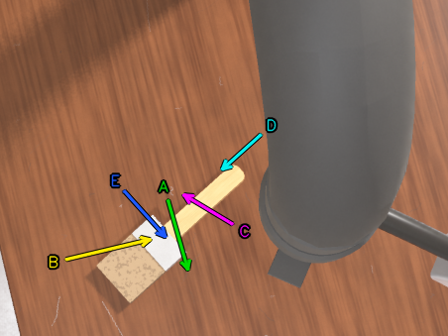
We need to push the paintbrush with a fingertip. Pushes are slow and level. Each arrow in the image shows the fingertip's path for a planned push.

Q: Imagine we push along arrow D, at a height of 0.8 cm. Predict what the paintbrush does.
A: It slides along with almost no turn.
